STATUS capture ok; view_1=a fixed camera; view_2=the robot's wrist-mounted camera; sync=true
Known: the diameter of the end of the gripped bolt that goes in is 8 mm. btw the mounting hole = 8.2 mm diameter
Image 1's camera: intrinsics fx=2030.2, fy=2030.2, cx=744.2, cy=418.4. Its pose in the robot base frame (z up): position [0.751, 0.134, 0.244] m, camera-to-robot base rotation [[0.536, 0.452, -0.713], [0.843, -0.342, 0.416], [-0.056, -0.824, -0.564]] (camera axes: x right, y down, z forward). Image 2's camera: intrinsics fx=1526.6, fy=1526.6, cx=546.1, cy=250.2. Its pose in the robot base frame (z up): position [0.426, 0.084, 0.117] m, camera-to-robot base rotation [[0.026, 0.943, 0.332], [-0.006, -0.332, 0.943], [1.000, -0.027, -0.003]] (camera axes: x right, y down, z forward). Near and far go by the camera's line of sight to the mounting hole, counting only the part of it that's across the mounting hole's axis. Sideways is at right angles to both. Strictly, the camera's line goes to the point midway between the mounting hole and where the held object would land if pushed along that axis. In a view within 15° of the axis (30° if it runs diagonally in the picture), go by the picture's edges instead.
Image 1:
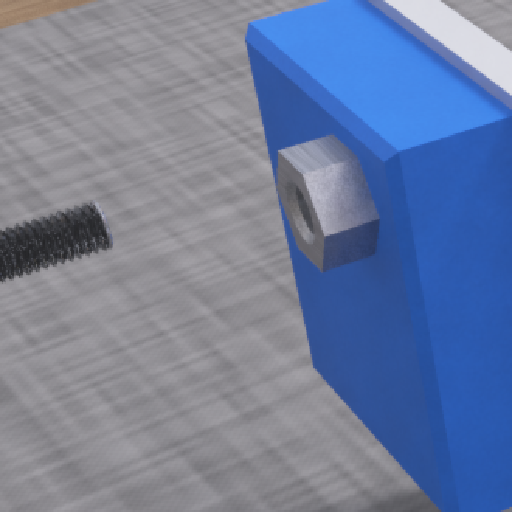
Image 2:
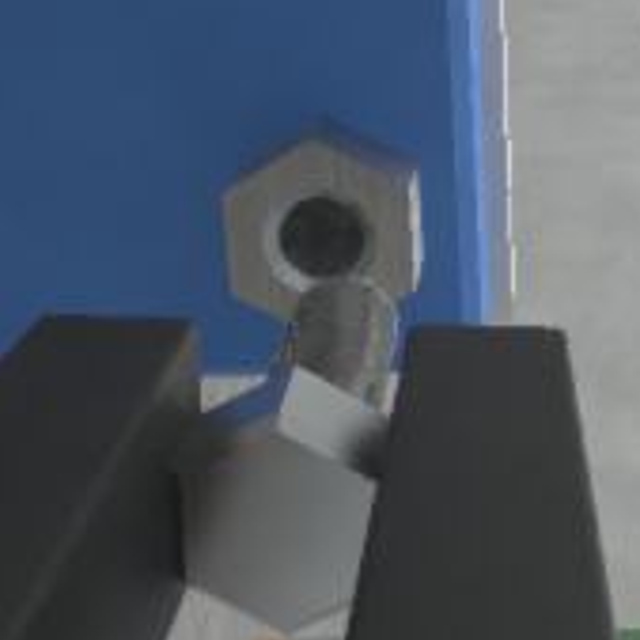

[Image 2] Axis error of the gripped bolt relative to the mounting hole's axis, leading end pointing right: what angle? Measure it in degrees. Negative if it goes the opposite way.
0
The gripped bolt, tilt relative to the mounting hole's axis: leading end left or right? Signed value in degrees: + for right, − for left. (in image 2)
0
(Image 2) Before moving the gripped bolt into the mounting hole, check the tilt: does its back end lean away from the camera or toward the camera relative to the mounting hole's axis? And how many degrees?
0°
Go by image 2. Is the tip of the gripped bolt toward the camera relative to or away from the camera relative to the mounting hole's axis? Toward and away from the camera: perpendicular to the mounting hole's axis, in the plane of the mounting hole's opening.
toward
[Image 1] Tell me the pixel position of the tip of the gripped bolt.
(103, 224)
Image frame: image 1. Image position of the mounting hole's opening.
(300, 211)
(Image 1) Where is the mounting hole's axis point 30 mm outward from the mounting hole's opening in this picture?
(114, 271)
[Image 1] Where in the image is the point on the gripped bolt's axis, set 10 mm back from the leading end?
(37, 244)
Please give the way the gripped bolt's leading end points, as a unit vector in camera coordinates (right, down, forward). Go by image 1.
[0.84, -0.34, 0.42]
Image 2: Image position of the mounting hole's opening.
(319, 242)
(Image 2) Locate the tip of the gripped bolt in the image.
(346, 322)
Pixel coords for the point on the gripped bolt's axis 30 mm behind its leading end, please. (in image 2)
(284, 523)
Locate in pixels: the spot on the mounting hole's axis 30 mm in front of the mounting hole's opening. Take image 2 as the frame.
(266, 373)
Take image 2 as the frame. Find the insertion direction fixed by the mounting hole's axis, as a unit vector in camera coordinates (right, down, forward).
[-0.01, -0.33, 0.94]
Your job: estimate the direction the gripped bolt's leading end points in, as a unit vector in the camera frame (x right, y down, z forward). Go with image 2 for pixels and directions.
[-0.01, -0.33, 0.94]
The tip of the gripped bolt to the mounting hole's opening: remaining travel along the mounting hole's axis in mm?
29.0 mm
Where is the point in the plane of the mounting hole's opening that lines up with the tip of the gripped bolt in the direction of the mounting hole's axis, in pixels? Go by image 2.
(383, 204)
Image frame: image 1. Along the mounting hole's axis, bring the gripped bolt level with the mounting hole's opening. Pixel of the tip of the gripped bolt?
(284, 168)
